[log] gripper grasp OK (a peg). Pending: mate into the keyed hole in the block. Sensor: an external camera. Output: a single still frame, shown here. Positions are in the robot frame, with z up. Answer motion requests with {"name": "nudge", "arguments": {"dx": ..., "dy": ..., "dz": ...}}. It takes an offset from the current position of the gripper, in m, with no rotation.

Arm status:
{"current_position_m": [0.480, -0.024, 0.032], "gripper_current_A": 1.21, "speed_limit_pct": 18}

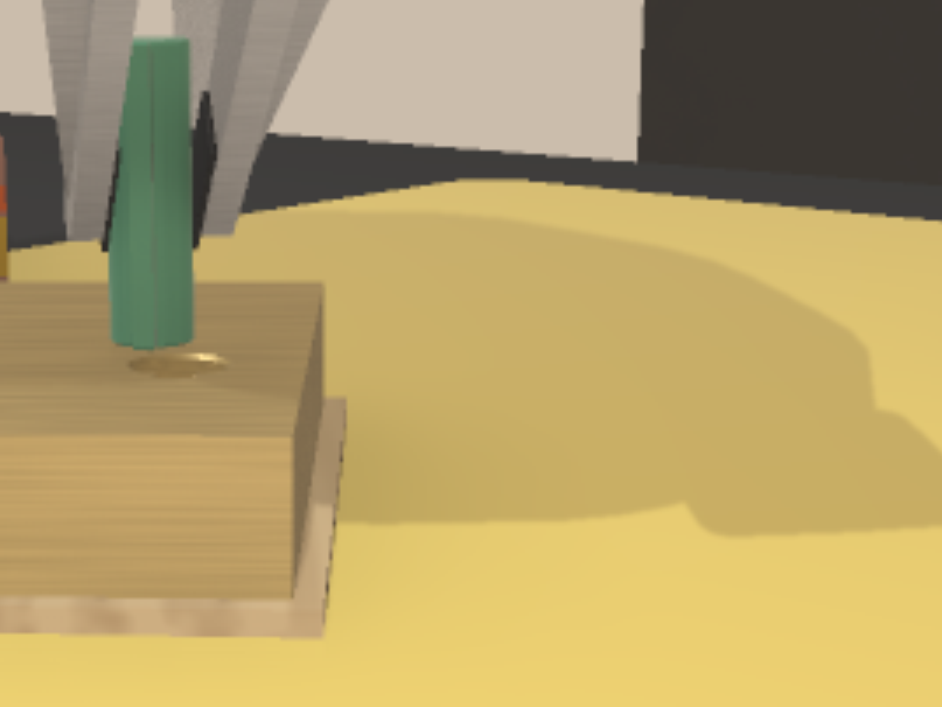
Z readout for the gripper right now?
0.032 m
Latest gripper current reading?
1.21 A
